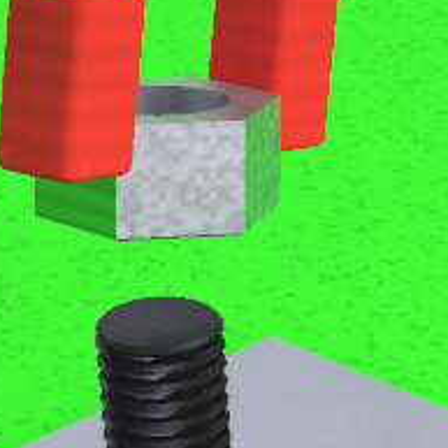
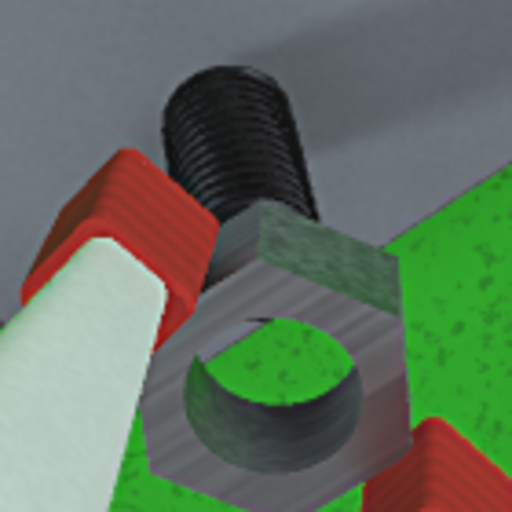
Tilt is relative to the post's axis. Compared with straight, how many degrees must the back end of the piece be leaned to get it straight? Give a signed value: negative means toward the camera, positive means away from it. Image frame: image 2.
+6°
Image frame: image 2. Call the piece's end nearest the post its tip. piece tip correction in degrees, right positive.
-7
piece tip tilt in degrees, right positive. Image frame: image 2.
7
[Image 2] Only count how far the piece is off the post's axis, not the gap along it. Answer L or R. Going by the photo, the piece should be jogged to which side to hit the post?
L
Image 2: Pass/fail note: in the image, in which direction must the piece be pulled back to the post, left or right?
Left
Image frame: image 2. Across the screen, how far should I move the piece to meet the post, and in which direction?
0.8 mm to the left
